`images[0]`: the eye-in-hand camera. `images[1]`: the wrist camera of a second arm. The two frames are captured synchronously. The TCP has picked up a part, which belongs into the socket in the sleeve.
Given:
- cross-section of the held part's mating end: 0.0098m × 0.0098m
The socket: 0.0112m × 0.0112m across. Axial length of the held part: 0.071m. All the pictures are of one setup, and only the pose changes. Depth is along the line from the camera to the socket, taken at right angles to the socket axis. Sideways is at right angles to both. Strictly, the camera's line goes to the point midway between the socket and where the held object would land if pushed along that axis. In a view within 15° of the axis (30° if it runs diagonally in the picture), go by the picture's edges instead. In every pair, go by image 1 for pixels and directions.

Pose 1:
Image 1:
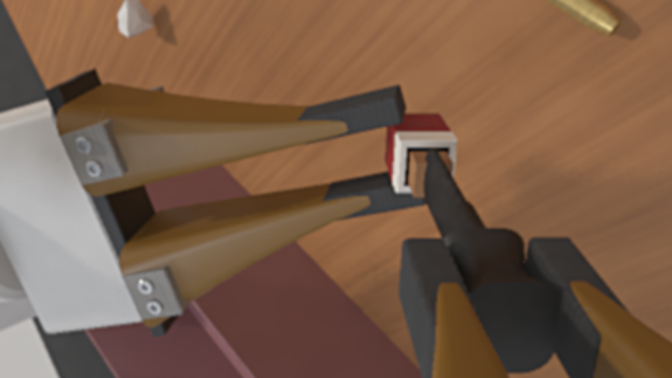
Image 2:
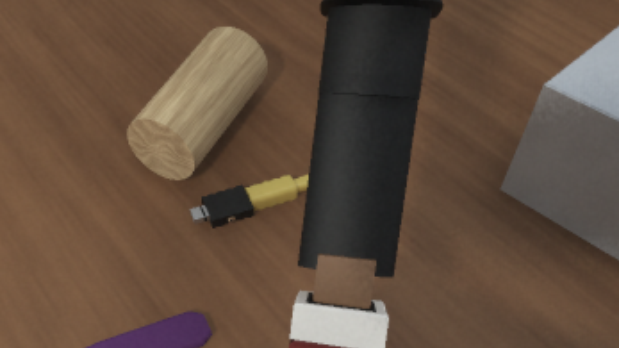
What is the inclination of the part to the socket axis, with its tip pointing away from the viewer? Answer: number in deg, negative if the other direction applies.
0
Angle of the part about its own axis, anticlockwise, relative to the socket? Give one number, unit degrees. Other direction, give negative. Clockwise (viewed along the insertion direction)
0
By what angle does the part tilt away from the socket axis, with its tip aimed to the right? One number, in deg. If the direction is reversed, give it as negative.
0
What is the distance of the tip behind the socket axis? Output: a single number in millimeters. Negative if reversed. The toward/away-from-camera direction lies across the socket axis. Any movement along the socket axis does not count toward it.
0
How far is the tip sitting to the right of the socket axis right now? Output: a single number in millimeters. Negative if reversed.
0

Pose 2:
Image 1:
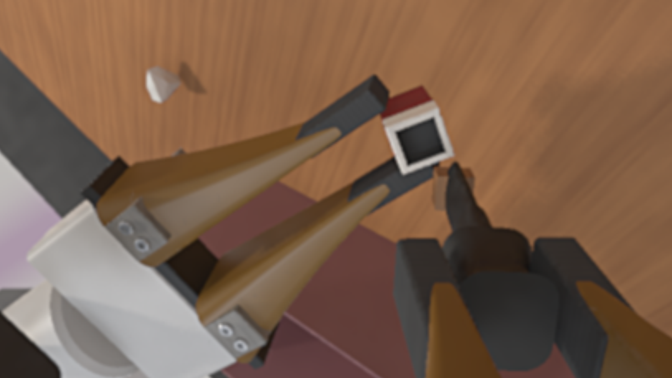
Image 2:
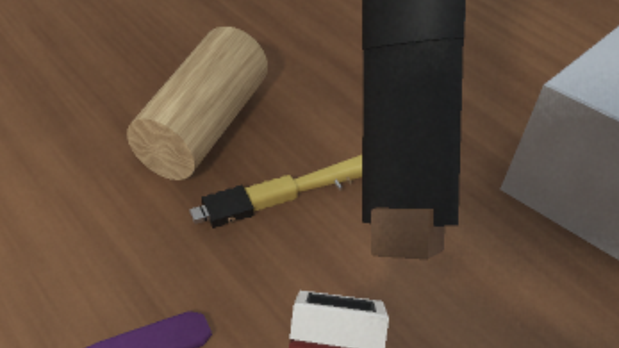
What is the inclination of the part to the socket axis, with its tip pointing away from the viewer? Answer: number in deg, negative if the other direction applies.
8
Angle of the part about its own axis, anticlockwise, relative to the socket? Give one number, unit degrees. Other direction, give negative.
-22
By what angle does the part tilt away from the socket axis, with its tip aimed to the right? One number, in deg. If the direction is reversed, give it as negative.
3
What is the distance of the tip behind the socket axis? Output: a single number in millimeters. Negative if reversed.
11
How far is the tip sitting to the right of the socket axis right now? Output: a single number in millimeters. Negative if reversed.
2

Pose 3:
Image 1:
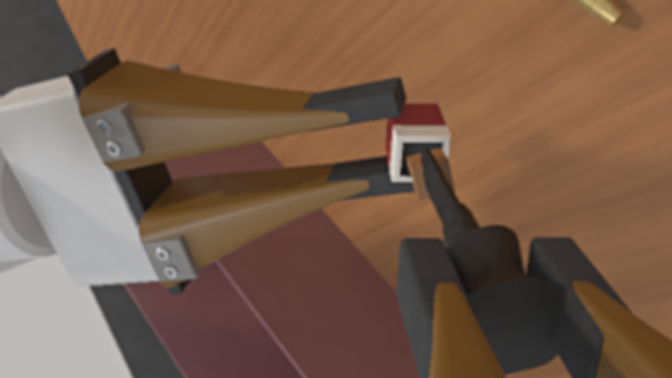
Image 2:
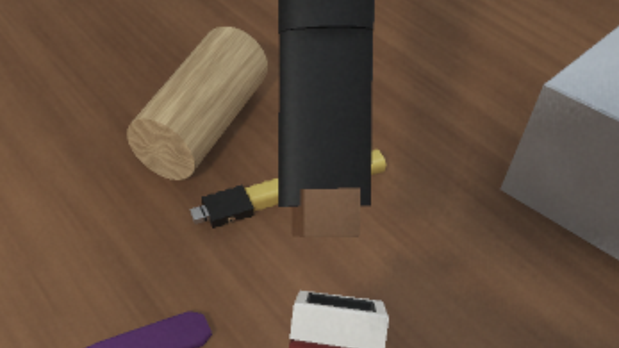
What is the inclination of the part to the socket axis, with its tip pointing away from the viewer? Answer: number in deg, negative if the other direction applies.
5
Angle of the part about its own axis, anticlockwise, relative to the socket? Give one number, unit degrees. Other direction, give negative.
16
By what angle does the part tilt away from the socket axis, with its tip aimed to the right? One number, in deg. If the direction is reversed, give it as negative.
-5
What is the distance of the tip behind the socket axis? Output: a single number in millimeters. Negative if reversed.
-4
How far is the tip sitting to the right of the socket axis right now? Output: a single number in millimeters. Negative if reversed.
1

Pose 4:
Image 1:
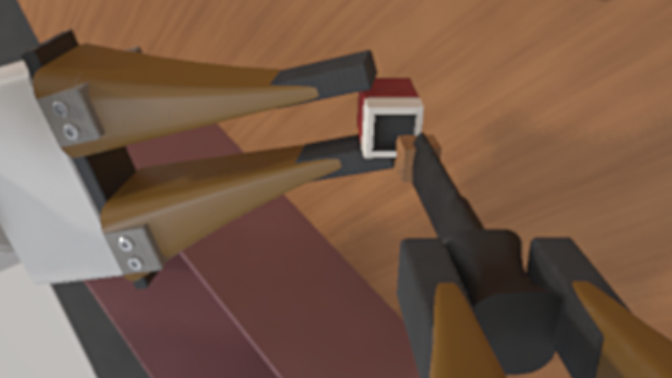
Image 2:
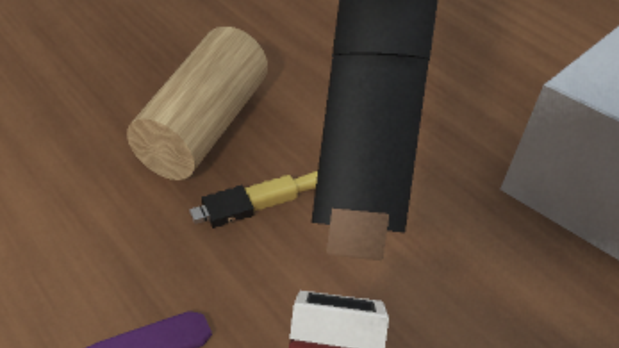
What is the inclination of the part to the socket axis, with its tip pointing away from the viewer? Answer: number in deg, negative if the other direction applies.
-2
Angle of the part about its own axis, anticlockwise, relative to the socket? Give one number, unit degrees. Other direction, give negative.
0
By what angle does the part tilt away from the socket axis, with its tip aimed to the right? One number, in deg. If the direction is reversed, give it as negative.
-4
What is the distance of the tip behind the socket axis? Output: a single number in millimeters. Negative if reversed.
3
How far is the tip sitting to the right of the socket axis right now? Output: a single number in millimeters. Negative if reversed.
3
